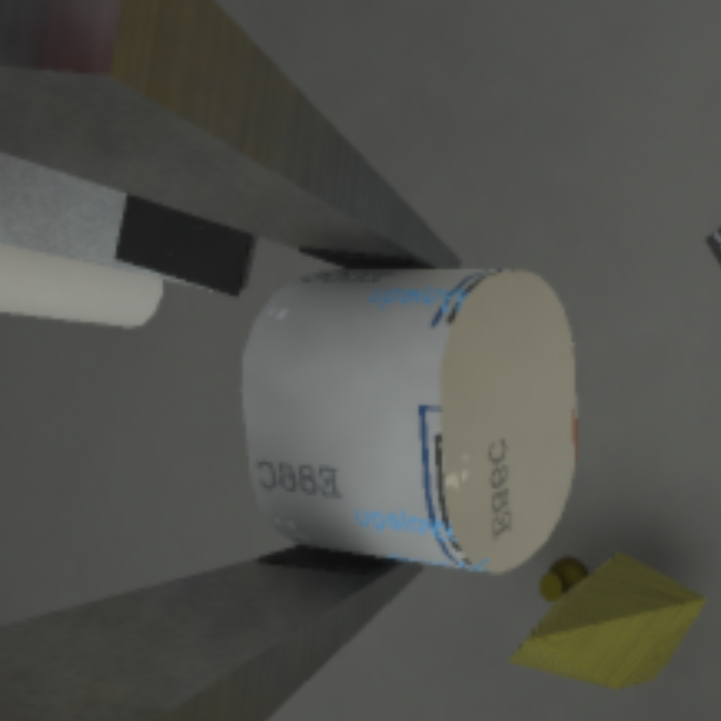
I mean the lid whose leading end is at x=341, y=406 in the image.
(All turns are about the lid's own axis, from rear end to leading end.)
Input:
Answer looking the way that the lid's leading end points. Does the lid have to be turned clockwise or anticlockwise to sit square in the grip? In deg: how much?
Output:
clockwise, 13 degrees
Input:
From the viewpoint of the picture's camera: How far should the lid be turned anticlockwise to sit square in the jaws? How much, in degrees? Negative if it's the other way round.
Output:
-13
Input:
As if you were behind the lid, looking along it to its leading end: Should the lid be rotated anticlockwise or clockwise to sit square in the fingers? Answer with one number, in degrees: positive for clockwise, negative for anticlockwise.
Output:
13
